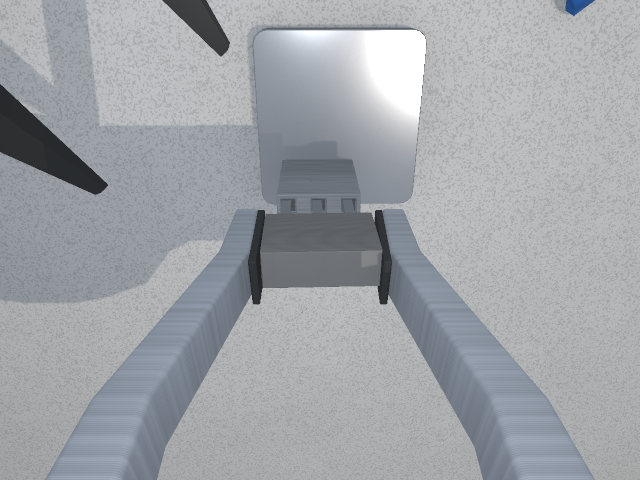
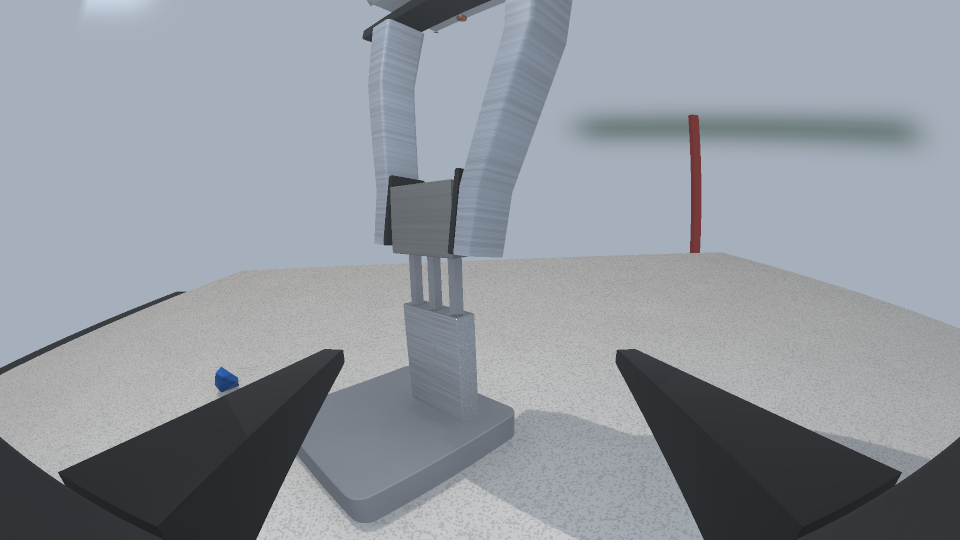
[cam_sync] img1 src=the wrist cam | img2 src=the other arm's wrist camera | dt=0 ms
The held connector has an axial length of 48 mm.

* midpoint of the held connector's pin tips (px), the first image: (316, 204)
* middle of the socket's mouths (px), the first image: (318, 205)
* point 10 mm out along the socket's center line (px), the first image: (319, 216)
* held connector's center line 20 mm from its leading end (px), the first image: (318, 227)
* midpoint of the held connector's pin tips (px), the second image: (436, 307)
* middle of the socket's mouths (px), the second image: (436, 308)
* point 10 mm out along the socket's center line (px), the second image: (435, 283)
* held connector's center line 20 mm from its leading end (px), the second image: (433, 257)
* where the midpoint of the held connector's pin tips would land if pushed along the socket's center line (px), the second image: (436, 309)
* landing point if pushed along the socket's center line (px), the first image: (316, 203)
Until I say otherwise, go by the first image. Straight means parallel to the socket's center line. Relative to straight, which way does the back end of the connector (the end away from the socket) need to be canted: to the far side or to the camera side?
Camera side
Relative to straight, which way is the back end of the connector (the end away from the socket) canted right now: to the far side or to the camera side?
Far side
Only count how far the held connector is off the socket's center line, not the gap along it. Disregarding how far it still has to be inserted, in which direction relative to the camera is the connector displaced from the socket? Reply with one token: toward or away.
toward
